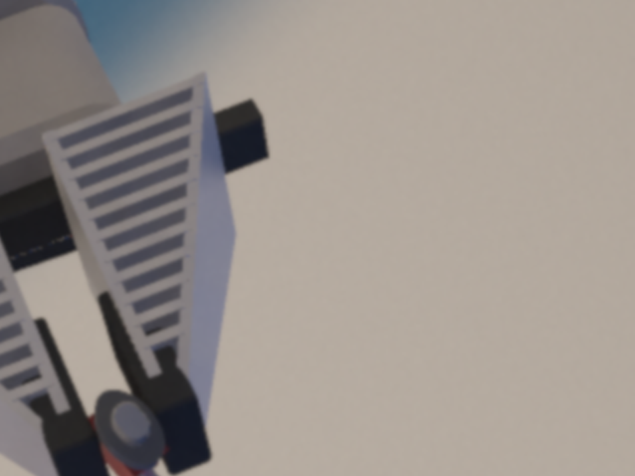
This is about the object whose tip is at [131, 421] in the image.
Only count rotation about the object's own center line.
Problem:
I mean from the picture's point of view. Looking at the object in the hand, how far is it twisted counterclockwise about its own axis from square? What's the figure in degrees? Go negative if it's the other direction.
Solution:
+18
